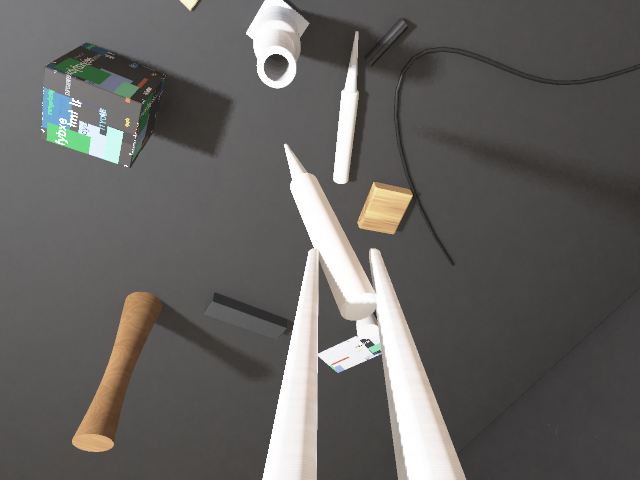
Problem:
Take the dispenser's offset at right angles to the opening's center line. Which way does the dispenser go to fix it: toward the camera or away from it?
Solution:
Toward the camera, 39.6 mm.

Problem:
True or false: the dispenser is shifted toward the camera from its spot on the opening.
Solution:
False

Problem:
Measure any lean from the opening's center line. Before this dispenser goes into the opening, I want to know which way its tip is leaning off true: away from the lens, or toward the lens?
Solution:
Toward the lens

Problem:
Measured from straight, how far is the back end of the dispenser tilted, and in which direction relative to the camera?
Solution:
2°, away from the camera

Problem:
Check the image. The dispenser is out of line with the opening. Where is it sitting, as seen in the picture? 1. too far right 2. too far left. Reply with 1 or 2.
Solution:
1

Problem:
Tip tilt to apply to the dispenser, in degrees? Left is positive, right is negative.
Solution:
-11°
